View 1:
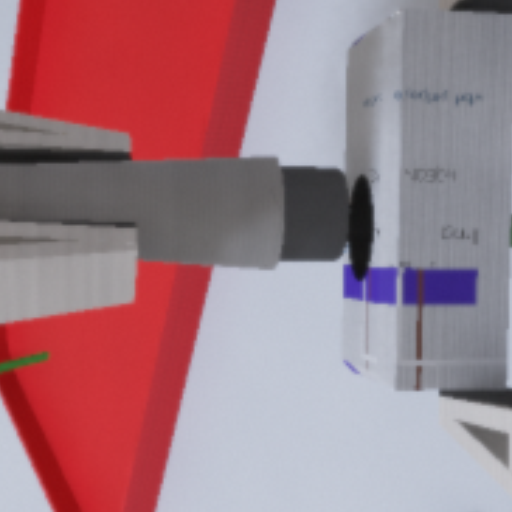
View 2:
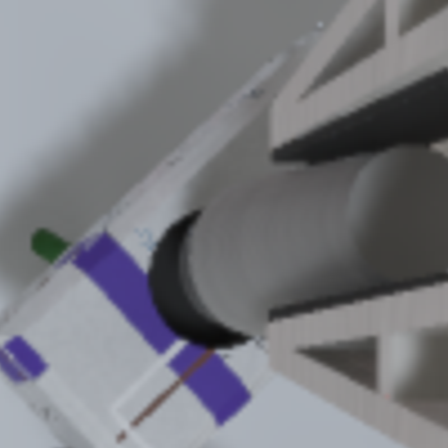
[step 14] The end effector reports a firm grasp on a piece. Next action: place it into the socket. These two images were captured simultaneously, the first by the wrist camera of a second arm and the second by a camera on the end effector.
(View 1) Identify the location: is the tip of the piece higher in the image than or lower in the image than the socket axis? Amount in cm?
0.2 cm higher
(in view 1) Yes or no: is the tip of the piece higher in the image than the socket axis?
yes
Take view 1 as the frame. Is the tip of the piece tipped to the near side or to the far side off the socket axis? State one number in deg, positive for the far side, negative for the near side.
0
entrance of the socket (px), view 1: [360, 228]
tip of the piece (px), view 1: [338, 214]
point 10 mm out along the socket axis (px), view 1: [283, 226]
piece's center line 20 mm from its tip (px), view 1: [181, 211]
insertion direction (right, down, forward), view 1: [0.98, 0.00, 0.21]
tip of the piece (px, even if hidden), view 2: [238, 265]
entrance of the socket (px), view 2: [217, 278]
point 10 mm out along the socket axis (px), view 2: [247, 270]
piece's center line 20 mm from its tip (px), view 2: [307, 245]
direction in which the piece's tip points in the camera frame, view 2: [-0.22, -0.03, 0.98]
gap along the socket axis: 0.3 cm
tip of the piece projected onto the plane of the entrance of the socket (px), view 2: [230, 268]
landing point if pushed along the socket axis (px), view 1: [360, 215]
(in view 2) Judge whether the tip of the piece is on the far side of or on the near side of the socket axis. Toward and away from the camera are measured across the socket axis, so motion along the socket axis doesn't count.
far side
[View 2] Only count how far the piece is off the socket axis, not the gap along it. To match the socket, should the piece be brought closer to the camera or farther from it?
Closer
